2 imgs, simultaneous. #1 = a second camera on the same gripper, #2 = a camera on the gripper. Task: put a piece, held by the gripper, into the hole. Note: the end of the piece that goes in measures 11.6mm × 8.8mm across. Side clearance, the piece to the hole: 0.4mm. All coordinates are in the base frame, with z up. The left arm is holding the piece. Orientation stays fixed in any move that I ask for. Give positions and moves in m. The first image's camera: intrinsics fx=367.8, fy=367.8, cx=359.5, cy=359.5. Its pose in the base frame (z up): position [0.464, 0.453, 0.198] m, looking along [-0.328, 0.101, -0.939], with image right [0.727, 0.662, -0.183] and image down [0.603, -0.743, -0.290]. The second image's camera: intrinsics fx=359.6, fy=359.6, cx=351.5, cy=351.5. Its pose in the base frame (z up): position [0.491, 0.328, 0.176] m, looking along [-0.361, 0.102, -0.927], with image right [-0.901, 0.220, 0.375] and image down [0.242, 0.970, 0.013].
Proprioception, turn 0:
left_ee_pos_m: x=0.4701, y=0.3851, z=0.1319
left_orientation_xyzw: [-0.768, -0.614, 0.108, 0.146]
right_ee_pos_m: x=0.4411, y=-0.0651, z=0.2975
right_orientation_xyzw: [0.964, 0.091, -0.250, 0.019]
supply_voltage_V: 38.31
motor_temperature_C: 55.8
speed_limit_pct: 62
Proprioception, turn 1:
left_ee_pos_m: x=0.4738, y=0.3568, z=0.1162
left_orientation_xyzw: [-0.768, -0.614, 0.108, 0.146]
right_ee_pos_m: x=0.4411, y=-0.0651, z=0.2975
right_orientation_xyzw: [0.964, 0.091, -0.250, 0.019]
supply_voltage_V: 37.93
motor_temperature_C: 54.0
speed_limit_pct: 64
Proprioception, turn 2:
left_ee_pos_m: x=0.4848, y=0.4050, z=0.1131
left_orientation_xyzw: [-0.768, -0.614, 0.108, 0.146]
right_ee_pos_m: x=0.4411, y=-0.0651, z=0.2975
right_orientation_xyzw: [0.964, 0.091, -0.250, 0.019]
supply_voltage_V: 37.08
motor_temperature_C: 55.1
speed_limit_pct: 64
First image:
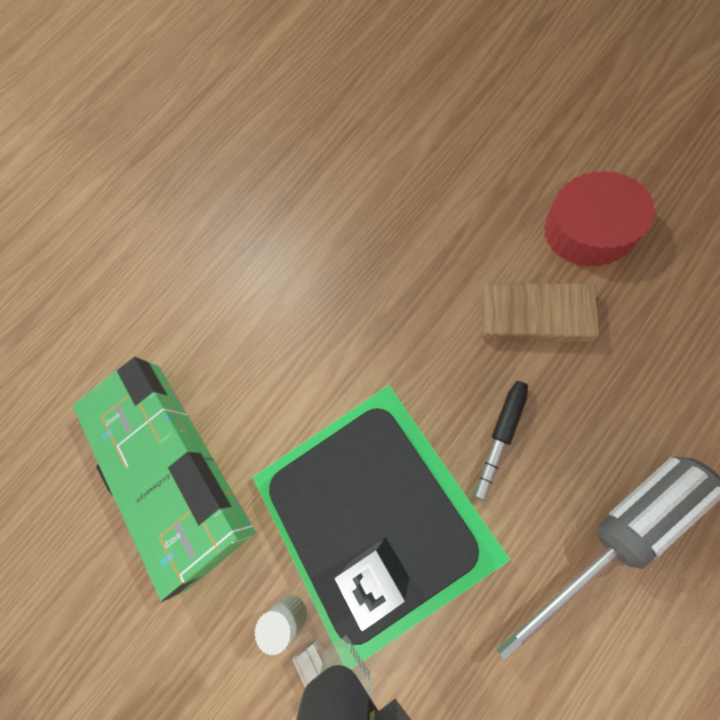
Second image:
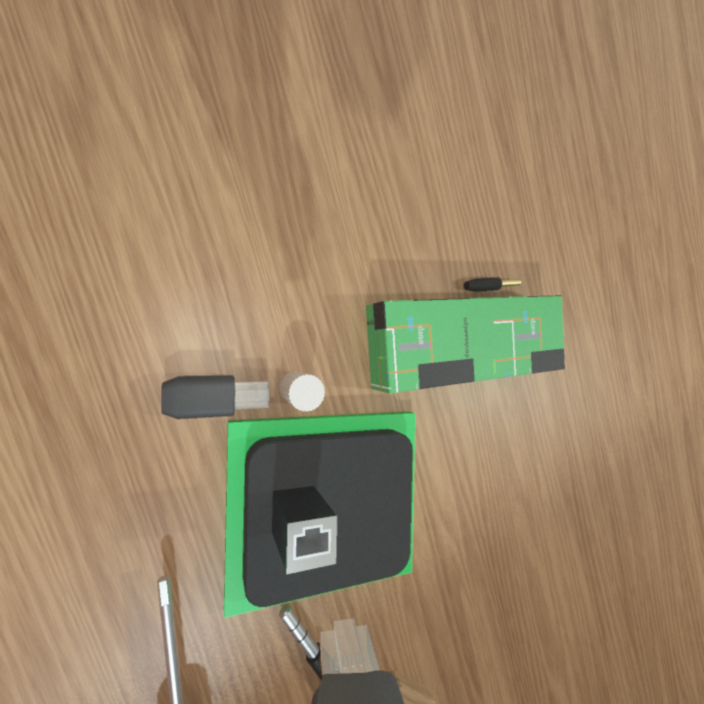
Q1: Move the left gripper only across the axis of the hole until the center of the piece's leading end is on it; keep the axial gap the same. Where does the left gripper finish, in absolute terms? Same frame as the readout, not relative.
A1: x=0.4802, y=0.4063, z=0.1131
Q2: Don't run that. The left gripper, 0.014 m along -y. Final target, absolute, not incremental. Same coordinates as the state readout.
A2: x=0.4848, y=0.3910, z=0.1131
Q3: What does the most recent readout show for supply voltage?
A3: 37.08 V
